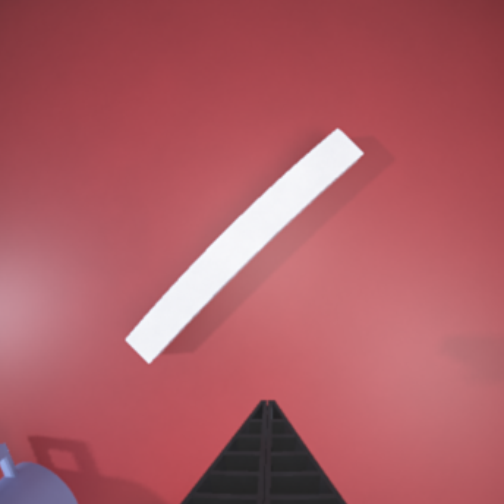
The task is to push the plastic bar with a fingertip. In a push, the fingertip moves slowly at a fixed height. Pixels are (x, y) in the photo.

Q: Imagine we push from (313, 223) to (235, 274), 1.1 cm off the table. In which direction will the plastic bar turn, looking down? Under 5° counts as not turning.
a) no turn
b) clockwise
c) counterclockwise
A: a
